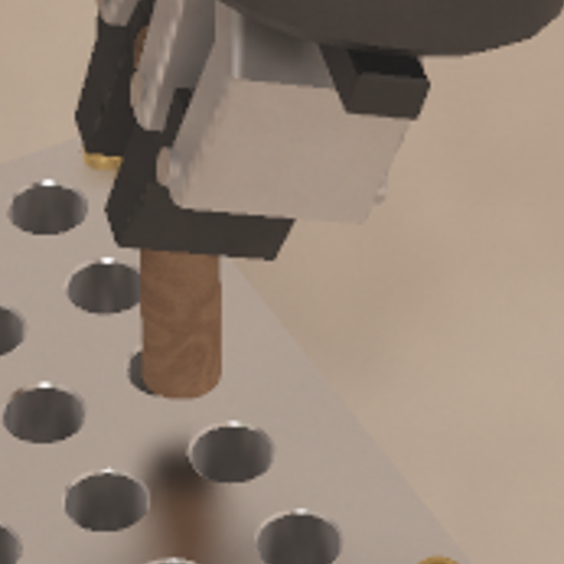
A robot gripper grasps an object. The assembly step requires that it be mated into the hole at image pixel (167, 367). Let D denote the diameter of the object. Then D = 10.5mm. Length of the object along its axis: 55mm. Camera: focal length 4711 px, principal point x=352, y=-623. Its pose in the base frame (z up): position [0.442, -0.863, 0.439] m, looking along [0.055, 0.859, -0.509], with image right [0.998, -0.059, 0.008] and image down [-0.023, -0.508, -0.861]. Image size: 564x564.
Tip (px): x=181, y=372
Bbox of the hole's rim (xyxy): [127, 340, 207, 394]
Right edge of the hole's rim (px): x=207, y=366
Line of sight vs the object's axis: 48 degrees
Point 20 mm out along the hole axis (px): x=165, y=253
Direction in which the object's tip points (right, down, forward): [-0.01, 0.86, 0.51]
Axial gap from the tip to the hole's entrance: 8.5 mm
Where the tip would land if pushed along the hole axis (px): x=182, y=420
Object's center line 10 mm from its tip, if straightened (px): x=181, y=314
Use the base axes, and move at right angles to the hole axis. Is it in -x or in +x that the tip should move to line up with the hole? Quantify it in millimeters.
-x, 1.7 mm
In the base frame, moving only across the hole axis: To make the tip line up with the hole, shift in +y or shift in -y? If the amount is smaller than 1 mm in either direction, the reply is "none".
+y
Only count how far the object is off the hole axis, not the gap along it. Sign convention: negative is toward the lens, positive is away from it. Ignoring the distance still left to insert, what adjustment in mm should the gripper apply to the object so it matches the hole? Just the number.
10.3
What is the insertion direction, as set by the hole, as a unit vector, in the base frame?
[0.00, 0.00, -1.00]
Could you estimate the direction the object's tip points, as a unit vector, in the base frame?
[0.00, 0.00, -1.00]
